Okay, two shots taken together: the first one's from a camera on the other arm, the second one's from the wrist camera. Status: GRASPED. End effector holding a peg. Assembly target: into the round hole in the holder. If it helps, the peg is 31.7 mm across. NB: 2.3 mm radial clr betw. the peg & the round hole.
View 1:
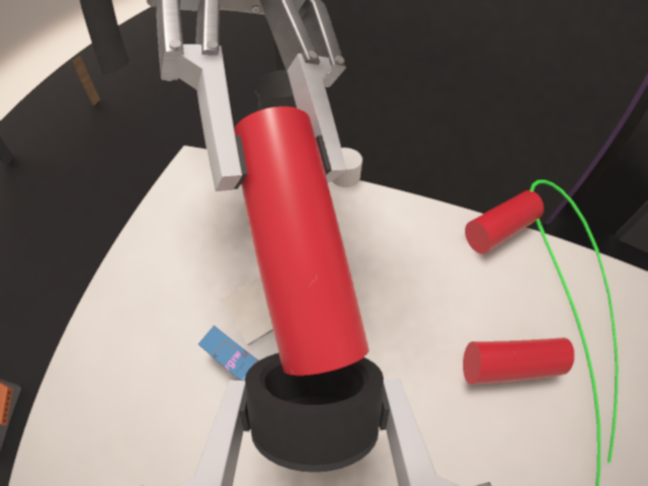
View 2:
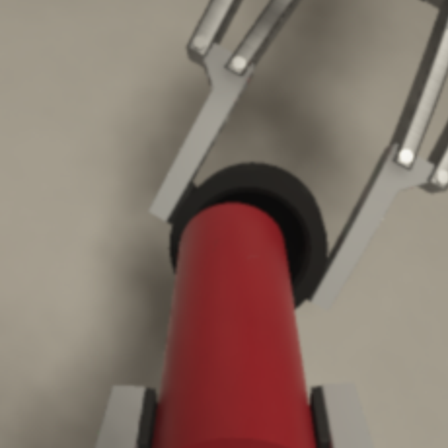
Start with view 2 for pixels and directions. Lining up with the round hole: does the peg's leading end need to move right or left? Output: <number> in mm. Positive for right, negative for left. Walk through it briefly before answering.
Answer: Tip at [231, 249], round hole at [247, 249]
Gap along the axis ≈ 5.9 mm
Pushed straight in, it lands at [233, 245]
Its miss has a component of 14.2 px left
Scale that way ≈ 3.19 px/mm
Offset = 14.2 / 3.19 = 4.5 mm
Answer: 4.5

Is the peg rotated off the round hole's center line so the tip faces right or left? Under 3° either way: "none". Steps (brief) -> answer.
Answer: Tip at [231, 249]
50 mm back along its center line: [233, 356]
If it were straight, that would be at [211, 301]
The difference has a component of 21.1 px right
At about 4.35 px/mm, that's 21.1 / 4.35 = 4.9 mm
Its rear end leans asin(4.9 / 50) = 6° that way, so its tip points left
Answer: Left

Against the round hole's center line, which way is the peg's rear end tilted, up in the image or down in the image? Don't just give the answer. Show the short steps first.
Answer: Tip at [231, 249]
50 mm back along its center line: [233, 356]
If it were straight, that would be at [211, 301]
The difference has a component of 58.4 px down in the image
At about 4.0 px/mm, that's 58.4 / 4.0 = 14.6 mm
Its rear end leans asin(14.6 / 50) = 17° that way, so its tip points up in the image
Answer: Down
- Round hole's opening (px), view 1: [314, 375]
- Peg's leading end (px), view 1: [326, 359]
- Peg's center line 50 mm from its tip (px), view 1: [293, 225]
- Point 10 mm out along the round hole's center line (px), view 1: [314, 350]
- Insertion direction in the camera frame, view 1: [0.01, 1.00, 0.08]
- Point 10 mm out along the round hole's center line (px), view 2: [245, 256]
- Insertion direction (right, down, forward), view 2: [0.12, -0.01, 0.99]
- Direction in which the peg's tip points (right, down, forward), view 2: [0.02, -0.30, 0.95]
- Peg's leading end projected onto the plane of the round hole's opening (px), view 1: [326, 373]

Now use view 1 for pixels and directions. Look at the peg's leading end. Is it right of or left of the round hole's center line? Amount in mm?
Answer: Right, 4.4 mm
